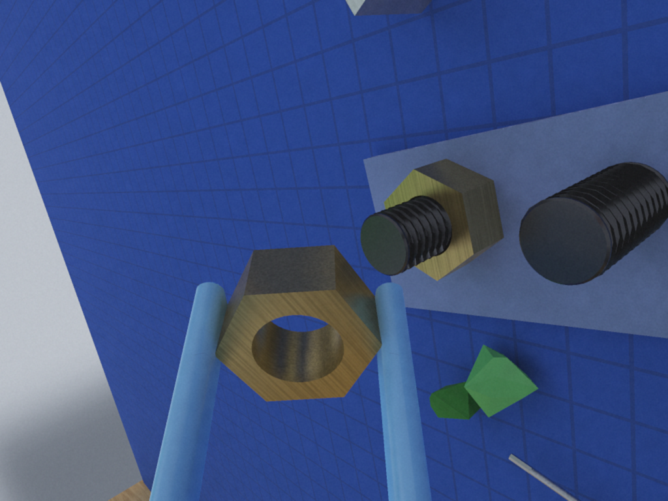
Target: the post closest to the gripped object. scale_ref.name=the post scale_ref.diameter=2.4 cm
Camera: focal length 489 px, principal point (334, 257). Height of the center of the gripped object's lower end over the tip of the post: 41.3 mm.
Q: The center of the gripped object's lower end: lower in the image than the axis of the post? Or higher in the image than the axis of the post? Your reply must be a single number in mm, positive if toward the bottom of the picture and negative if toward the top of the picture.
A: +5.4

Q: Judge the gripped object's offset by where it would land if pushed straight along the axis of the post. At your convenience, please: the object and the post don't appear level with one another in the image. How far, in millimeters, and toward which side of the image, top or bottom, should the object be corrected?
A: Toward the top, 5.4 mm

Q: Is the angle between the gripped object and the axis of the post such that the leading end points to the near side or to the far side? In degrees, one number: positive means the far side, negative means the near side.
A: +39

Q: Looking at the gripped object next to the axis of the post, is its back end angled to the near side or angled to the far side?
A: Near side

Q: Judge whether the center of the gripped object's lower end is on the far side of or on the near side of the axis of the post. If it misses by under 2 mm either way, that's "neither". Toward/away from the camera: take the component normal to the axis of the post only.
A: Near side

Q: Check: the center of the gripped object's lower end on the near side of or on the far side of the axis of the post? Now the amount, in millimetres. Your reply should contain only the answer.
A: 3.2 mm to the near side

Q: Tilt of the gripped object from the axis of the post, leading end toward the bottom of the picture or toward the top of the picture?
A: Up

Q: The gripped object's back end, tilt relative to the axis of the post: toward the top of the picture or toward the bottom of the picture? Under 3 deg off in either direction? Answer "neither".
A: Down

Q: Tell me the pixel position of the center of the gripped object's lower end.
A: (301, 301)

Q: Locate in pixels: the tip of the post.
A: (382, 245)

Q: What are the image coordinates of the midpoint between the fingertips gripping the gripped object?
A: (301, 298)

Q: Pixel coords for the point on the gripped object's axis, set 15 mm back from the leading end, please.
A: (298, 336)

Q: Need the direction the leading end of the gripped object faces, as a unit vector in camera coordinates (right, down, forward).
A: [-0.02, -0.56, 0.83]

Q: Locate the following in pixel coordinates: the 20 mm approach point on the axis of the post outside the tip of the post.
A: (340, 264)

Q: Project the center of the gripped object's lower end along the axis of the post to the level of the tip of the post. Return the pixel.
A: (394, 257)
